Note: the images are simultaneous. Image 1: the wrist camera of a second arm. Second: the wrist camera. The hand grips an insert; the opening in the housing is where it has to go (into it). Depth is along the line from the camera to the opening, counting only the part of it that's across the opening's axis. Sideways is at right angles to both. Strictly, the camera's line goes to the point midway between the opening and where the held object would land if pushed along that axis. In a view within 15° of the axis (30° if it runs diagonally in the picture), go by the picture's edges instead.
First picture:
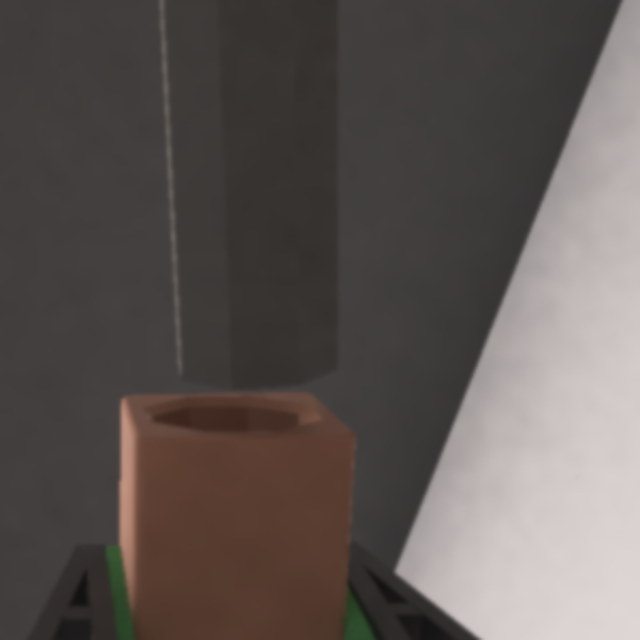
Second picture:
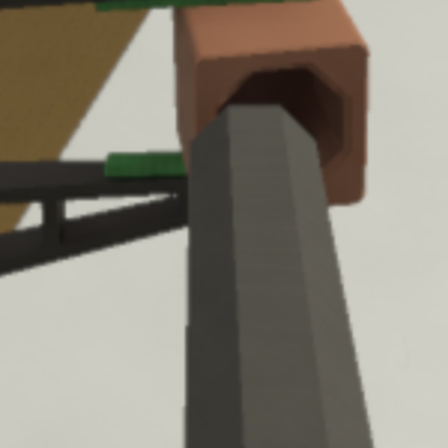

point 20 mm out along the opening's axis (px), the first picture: [235, 233]
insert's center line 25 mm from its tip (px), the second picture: [256, 232]
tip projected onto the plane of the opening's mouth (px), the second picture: [245, 149]
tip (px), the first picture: [256, 366]
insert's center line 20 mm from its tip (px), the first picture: [251, 178]
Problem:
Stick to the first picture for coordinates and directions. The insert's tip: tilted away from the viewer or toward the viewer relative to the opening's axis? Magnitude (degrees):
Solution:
7° away
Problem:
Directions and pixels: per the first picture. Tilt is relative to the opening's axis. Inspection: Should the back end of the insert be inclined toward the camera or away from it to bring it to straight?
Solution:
The back end should be inclined 7° away from the camera.
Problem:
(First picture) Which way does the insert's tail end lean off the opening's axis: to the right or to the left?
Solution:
left
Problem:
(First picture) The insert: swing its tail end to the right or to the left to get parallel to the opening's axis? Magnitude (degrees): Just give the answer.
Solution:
3° right
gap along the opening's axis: 6.2 mm
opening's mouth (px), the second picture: [281, 132]
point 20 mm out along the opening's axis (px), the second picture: [304, 191]
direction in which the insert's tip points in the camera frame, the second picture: [0.12, -0.47, 0.88]
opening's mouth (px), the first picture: [230, 412]
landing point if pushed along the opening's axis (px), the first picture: [254, 421]
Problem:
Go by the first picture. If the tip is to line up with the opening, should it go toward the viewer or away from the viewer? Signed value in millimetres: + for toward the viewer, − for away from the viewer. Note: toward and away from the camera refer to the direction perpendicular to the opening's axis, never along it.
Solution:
-4.4
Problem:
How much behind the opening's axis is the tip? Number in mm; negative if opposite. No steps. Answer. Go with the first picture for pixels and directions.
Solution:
-4.4
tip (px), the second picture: [251, 166]
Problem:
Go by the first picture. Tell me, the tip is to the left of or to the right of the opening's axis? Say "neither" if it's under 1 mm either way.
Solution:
right
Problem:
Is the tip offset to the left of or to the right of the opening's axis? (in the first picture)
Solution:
right
